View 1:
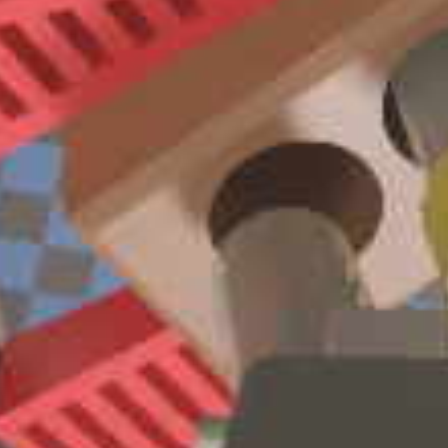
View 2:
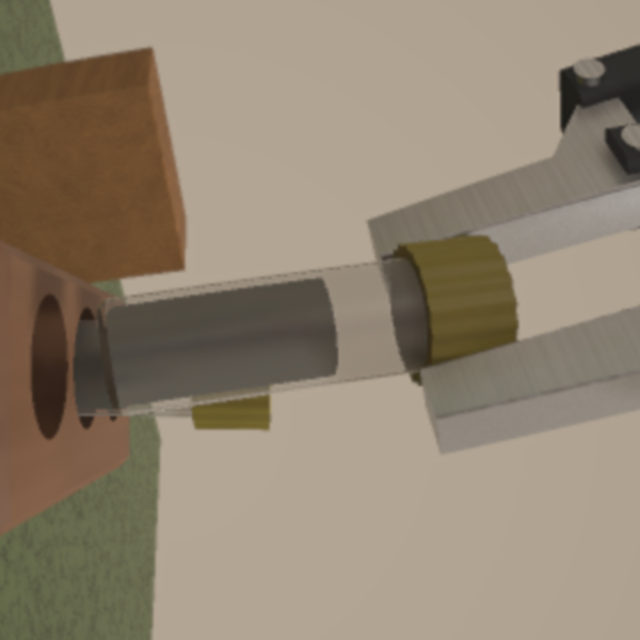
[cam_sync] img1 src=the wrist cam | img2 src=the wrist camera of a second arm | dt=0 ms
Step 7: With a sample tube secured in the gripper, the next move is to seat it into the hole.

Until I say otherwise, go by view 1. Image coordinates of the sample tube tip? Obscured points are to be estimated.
(281, 270)
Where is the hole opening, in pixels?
(296, 215)
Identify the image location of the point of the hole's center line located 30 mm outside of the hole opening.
(350, 435)
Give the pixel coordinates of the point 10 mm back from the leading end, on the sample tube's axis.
(297, 323)
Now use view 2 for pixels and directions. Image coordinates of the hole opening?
(50, 366)
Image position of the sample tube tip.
(106, 358)
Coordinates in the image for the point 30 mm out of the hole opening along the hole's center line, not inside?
(299, 368)
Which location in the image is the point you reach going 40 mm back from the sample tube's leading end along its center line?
(435, 311)
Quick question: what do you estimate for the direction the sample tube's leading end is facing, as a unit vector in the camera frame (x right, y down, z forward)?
[-0.99, 0.15, 0.03]
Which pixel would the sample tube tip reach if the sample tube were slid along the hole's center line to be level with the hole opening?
(45, 358)
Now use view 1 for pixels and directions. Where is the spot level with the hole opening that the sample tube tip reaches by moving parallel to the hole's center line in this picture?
(271, 222)
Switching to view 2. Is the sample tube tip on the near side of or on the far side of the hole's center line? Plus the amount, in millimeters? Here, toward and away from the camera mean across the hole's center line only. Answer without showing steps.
Near side, 2 mm
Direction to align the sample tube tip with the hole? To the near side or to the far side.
Far side
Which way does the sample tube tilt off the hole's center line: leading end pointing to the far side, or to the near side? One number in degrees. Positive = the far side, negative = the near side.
-7
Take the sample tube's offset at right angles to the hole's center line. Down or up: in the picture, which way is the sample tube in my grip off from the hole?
up
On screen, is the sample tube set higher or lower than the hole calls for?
higher
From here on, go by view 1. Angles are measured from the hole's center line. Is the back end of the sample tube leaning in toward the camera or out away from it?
toward
